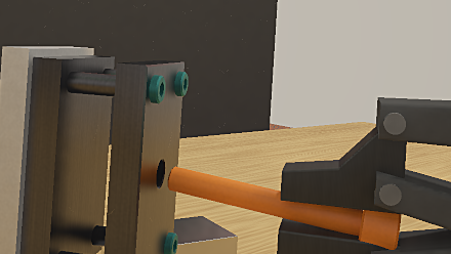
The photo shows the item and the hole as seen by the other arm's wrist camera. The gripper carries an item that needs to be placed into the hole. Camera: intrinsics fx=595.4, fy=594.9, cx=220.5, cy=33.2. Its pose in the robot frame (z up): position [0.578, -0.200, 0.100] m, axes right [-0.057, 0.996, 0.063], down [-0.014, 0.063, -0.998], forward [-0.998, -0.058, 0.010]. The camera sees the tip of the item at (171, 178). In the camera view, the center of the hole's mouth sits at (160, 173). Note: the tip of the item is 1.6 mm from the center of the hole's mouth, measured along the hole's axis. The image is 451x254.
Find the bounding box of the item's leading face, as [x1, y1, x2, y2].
[167, 168, 175, 188]
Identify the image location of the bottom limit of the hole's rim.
(159, 187)
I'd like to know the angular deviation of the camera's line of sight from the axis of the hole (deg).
74°
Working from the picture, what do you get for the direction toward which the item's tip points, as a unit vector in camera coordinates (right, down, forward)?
[-0.95, -0.15, 0.28]
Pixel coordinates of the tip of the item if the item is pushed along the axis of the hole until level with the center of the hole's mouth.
(165, 177)
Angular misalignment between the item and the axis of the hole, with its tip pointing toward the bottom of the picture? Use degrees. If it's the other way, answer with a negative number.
-6
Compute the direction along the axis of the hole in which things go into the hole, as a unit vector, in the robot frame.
[-0.15, -0.99, 0.00]
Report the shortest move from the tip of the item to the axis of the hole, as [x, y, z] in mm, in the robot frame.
[4.0, -0.6, 1.8]
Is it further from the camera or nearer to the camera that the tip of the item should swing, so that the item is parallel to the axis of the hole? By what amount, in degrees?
Nearer, 3°
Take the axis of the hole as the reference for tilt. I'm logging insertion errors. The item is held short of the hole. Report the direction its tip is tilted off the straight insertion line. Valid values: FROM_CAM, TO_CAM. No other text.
FROM_CAM
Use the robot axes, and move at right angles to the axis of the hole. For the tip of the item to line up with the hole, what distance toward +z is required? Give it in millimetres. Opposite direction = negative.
2
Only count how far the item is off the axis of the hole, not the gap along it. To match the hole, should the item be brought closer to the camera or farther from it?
Closer
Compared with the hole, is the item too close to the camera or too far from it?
Too far
